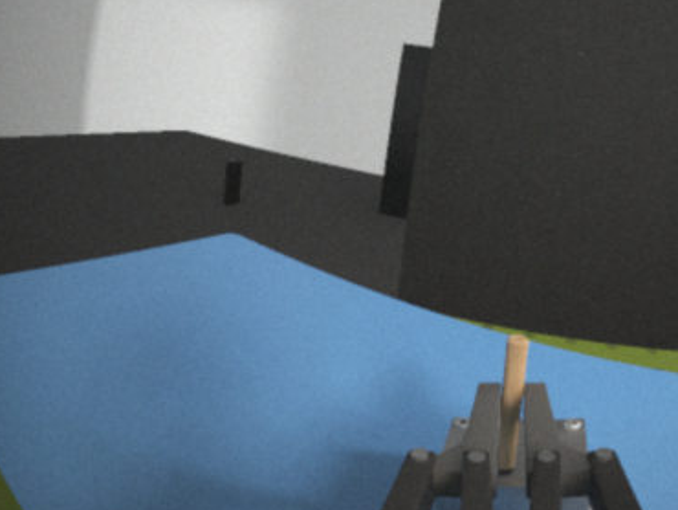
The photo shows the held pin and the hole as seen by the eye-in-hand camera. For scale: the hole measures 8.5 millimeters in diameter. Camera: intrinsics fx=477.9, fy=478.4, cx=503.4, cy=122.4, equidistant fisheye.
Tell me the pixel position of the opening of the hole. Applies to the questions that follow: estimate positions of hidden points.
x=502, y=469
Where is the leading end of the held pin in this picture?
x=504, y=465
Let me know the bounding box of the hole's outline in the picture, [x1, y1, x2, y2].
[491, 462, 513, 476]
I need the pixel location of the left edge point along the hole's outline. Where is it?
x=491, y=469
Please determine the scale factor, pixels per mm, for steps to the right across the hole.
2.7
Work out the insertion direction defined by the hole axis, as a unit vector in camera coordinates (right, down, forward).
[0.04, 1.00, 0.01]
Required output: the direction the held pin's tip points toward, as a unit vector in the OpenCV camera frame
[-0.08, 1.00, -0.04]
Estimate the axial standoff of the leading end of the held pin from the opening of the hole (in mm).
2.8 mm
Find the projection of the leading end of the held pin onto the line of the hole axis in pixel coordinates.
x=502, y=463
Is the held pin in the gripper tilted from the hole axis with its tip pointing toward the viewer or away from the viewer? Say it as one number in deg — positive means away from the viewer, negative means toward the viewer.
-2.9
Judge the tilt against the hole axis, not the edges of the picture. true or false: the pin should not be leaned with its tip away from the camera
false
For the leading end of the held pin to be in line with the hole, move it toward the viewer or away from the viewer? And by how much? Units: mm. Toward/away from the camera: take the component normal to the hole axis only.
Away, 1.3 mm
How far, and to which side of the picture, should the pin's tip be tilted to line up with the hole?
7.3° to the right
